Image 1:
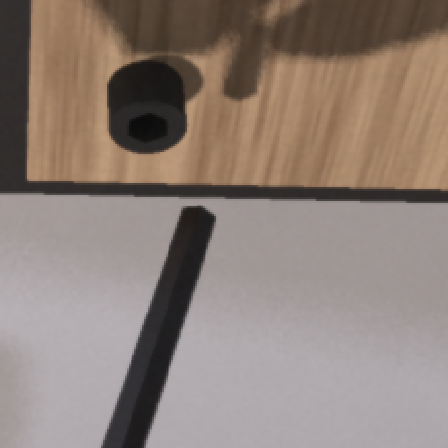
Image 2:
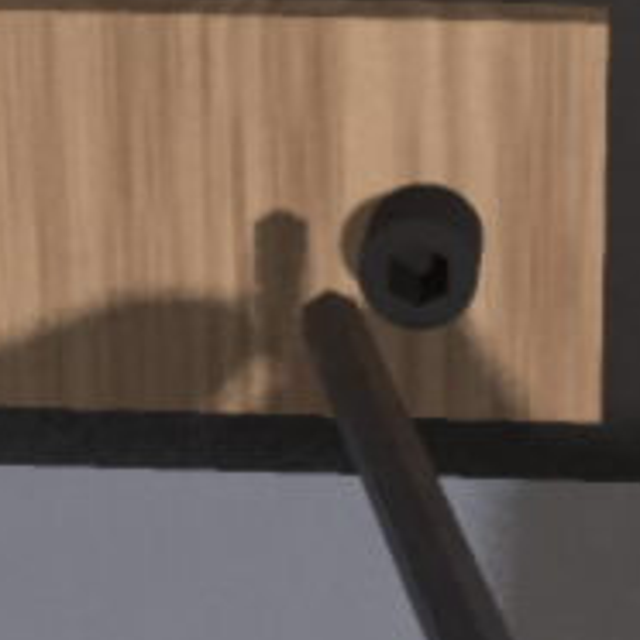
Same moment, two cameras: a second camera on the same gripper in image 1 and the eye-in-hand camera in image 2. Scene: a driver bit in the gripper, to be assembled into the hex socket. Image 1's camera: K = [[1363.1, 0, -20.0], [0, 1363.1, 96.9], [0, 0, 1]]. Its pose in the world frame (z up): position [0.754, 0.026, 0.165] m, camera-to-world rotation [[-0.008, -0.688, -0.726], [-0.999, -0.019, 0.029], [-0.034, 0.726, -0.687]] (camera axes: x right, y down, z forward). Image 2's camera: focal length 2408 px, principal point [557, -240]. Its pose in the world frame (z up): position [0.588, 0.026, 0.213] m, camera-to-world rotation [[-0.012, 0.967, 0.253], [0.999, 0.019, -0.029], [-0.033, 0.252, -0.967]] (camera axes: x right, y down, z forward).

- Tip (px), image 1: [199, 216]
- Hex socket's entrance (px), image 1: [147, 128]
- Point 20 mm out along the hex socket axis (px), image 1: [159, 300]
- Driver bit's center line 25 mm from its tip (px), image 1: [123, 447]
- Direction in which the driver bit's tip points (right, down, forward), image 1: [0.35, -0.69, 0.63]
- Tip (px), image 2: [327, 315]
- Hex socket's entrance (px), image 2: [417, 275]
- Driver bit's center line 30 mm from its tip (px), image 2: [453, 604]
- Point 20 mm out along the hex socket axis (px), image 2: [384, 445]
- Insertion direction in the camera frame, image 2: [0.03, -0.25, 0.97]
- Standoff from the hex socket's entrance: 9.1 mm
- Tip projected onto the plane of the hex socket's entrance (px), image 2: [346, 245]
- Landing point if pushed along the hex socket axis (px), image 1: [192, 142]

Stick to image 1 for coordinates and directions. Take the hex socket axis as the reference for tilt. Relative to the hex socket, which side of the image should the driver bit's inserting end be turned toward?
Left

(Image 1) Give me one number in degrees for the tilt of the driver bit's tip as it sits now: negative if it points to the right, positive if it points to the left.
-18°

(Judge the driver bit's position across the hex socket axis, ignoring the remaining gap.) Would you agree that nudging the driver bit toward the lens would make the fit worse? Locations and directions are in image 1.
No

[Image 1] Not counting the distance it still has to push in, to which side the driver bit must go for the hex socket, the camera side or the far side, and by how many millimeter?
To the camera side, 2.5 mm.

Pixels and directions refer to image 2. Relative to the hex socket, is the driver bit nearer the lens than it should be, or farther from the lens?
Nearer

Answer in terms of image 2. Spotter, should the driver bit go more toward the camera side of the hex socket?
No
